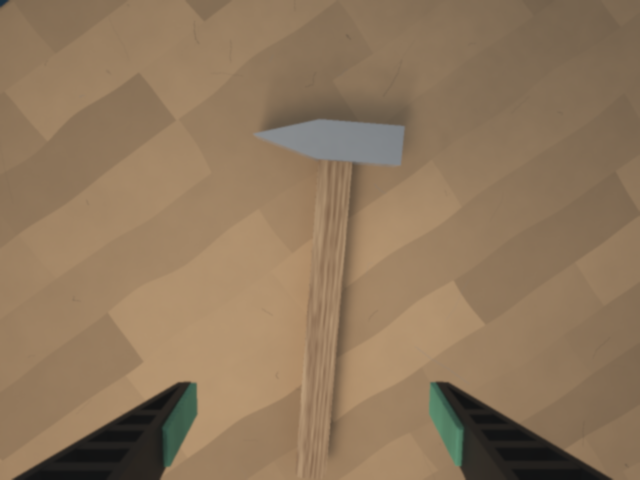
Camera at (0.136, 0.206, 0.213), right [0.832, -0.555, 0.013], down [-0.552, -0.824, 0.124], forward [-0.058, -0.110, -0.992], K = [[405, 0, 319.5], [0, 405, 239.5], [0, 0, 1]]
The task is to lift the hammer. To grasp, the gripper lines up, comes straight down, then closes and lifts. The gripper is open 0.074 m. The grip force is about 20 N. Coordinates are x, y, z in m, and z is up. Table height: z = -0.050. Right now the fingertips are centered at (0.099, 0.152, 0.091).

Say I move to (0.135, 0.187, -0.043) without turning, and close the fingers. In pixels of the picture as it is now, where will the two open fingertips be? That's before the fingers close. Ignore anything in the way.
(271, 215) and (388, 216)

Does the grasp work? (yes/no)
yes

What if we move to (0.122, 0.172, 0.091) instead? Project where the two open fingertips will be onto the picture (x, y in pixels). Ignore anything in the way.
(218, 307) and (456, 307)

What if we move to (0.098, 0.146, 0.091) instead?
(204, 413) and (434, 412)

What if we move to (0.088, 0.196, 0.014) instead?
(171, 260) and (320, 261)

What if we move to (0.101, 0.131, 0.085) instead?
(243, 433) and (461, 433)

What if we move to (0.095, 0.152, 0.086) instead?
(191, 397) and (414, 397)

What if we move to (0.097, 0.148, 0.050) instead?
(226, 357) and (401, 357)

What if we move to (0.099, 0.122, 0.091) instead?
(250, 468) and (476, 467)
